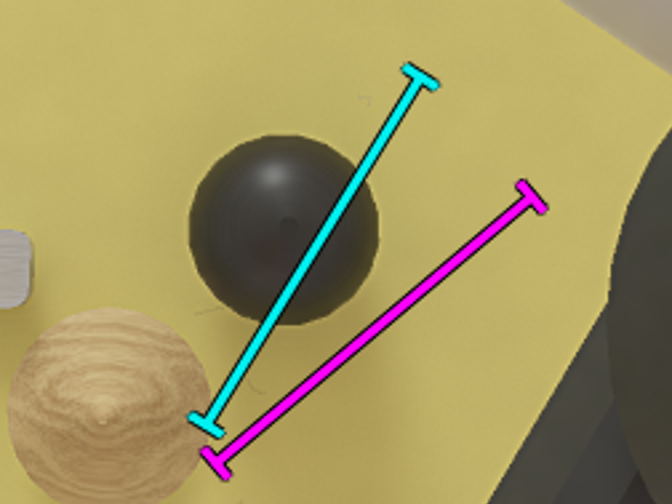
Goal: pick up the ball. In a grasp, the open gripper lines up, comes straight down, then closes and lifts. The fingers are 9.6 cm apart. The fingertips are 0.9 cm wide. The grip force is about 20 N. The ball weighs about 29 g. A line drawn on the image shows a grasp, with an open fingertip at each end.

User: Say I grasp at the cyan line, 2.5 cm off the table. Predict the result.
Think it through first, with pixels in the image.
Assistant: Open fingertips: (206, 425) and (420, 77)
Way in: clear.
The fingers overlap it by 2.0 cm from their tips.
Width at the pads: 4.3 cm
Once gripped, the pads press on it about 15° from head-on.
Weight: about 29 g
Center of mass: (283, 229), 0.8 cm horizontally from the middle of where it's gripped
The pads can hold that.
Answer: It's held firmly, and lifts cleanly.
